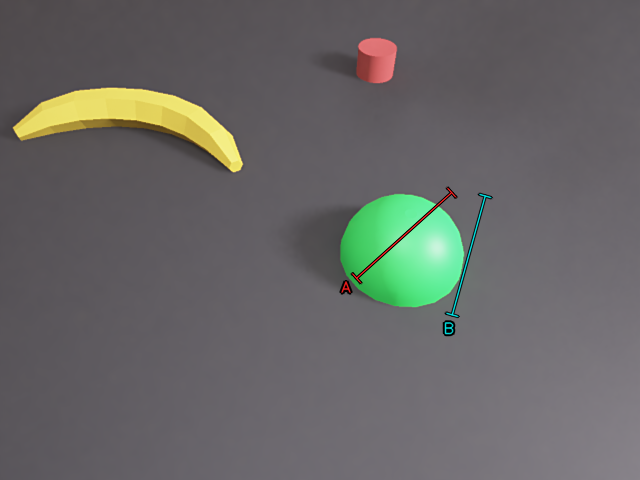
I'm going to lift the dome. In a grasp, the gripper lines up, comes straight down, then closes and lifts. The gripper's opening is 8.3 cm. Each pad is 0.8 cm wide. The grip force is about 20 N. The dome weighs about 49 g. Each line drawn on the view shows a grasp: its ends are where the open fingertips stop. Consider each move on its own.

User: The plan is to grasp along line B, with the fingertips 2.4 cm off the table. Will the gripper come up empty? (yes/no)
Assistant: yes

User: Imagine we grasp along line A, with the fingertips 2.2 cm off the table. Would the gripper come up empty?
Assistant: Yes
